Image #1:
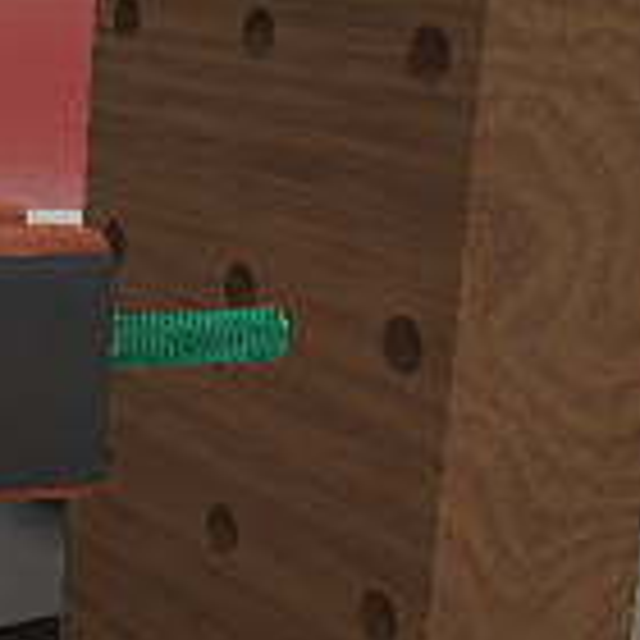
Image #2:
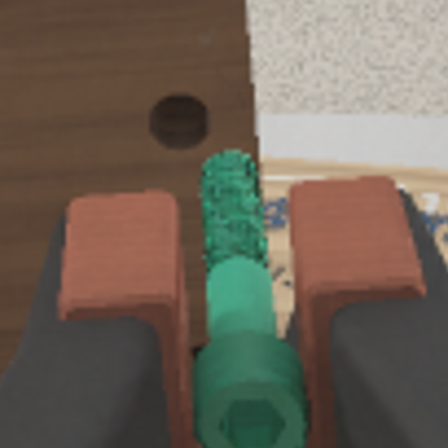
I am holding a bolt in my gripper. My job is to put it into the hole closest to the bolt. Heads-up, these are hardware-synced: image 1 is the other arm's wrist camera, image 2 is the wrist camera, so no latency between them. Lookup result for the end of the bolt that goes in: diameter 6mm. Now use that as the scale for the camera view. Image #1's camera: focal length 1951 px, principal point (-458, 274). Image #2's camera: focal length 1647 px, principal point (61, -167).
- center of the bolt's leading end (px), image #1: (273, 334)
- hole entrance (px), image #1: (402, 345)
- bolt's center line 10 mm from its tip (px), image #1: (189, 338)
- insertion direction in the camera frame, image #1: [0.98, -0.04, 0.22]
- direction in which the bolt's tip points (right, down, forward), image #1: [0.98, -0.04, 0.20]
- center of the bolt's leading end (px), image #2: (229, 176)
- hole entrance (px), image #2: (179, 122)
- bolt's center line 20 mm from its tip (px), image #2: (239, 285)
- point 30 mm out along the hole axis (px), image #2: (190, 265)
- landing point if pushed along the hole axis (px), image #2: (218, 91)
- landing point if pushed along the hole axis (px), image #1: (431, 325)
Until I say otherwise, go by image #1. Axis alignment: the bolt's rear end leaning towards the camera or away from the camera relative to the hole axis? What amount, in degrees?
1° away
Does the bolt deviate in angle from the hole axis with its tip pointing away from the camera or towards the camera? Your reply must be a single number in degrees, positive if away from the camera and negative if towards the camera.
-1
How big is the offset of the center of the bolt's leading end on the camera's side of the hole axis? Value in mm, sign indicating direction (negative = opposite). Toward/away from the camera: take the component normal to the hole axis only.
5.4
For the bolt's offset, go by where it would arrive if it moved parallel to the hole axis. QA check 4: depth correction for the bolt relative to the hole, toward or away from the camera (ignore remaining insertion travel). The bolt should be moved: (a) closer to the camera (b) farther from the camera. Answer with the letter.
b
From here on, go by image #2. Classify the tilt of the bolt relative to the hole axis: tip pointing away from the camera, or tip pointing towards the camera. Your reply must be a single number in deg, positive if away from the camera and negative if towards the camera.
0
